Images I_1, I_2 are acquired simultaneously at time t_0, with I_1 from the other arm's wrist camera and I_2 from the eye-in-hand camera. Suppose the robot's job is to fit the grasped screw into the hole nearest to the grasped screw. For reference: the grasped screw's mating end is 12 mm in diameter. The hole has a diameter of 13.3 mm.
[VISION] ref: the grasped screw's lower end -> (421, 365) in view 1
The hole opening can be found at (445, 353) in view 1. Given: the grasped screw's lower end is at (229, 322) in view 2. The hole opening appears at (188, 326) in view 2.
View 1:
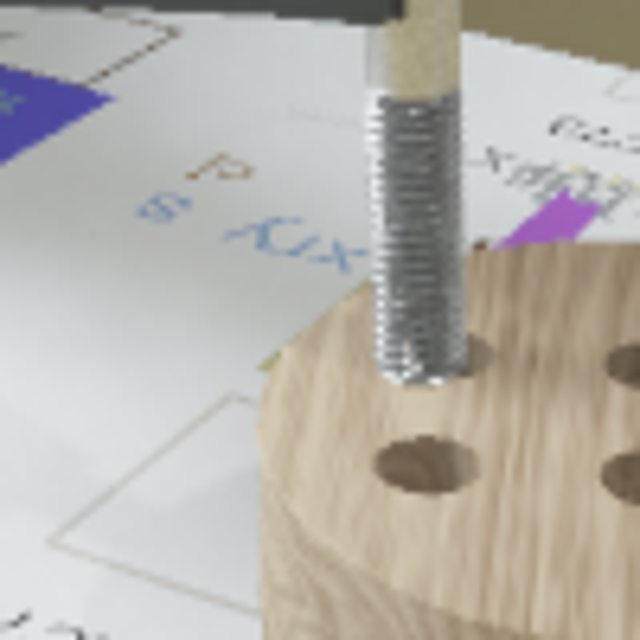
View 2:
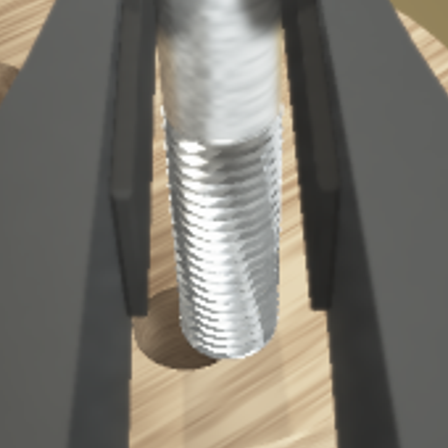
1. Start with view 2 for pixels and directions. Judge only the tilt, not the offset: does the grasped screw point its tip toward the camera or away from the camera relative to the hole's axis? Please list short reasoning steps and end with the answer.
If it were straight, the grasped screw would be seen about 35° from end-on
It's seen about 33° from end-on
Its upper end leans 35 - 33 = 2° toward the camera, so its tip points away from the camera
Answer: Away

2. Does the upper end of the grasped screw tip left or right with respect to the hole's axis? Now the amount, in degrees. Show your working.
Tip at (229, 322)
50 mm back along its center line: (219, 24)
If it were straight, that would be at (207, 13)
The difference has a component of 10.9 px right
At about 10.83 px/mm, that's 10.9 / 10.83 = 1.0 mm
Its upper end leans asin(1.0 / 50) = 1° that way, so its tip points left
Answer: Right, 1°

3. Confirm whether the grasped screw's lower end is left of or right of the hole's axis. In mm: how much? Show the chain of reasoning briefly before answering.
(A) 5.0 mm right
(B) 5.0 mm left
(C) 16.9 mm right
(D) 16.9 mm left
Tip at (229, 322), hole at (188, 326)
Gap along the axis ≈ 0.4 mm
Pushed straight in, it lands at (229, 324)
Its miss has a component of 41.5 px right
Scale that way ≈ 8.3 px/mm
Offset = 41.5 / 8.3 = 5.0 mm
Answer: A
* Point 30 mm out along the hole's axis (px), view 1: (450, 144)
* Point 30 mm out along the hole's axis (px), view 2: (169, 164)
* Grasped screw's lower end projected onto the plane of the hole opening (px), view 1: (421, 368)
